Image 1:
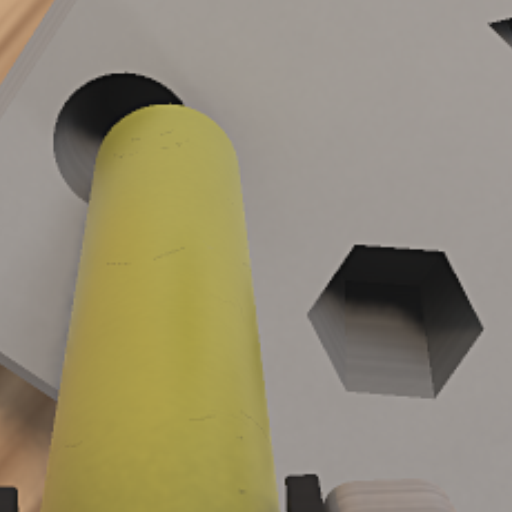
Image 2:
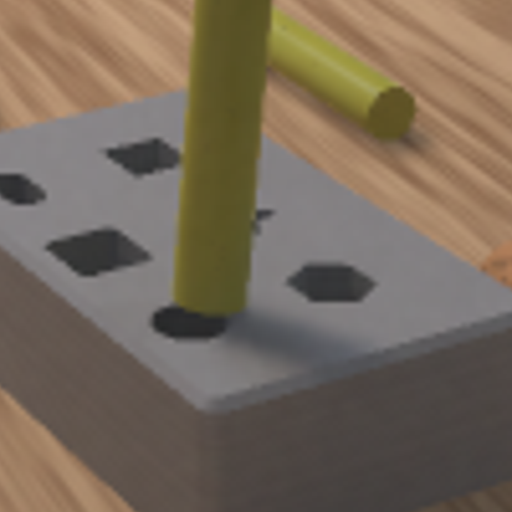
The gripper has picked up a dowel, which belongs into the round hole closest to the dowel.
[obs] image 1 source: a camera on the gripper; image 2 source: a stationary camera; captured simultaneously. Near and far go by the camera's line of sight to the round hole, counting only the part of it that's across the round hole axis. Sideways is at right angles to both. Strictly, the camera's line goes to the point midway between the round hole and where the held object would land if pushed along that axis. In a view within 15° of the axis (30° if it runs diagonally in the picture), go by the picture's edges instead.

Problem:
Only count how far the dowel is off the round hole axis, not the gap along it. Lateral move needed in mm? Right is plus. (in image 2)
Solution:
-3.5 mm
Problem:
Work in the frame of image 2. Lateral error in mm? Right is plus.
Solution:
3.5 mm
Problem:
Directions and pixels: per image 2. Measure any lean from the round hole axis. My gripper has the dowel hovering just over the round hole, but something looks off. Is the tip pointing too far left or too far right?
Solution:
Too far left.
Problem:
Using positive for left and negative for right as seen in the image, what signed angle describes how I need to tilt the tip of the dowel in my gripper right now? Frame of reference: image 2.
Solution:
-4°
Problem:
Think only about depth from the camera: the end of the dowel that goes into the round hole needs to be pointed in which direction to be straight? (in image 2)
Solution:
Away from the camera
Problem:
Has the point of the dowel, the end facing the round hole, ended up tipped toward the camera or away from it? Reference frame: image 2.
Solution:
Toward the camera
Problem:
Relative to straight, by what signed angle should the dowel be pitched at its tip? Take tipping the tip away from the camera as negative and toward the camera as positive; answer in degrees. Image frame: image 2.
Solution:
-4°
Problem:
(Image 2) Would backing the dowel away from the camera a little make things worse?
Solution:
Yes
